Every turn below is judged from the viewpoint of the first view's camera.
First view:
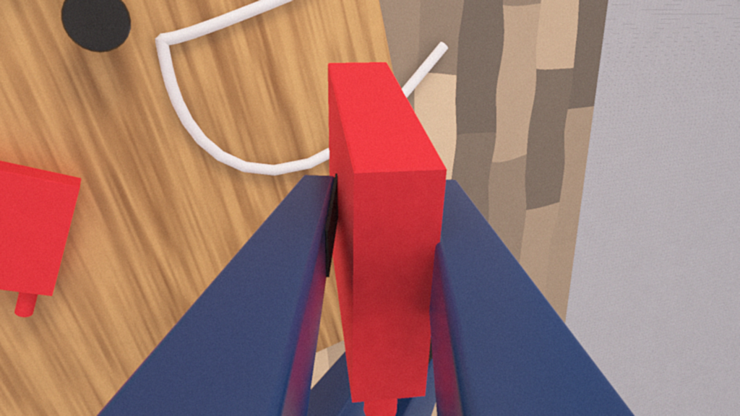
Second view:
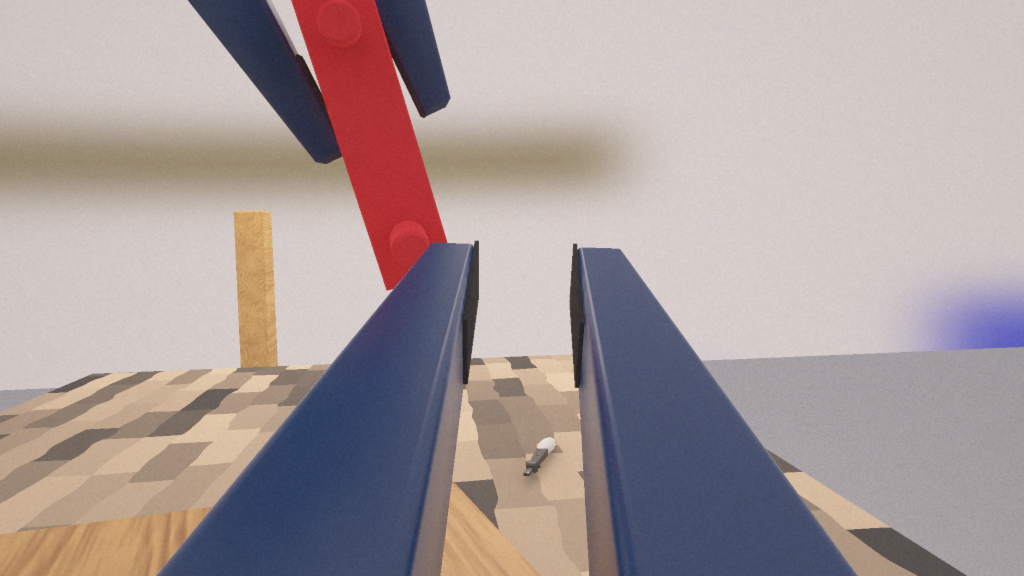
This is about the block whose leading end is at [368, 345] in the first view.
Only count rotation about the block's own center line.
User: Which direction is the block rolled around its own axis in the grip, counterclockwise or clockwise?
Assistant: Counterclockwise
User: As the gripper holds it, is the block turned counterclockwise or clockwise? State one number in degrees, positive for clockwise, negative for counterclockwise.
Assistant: -9
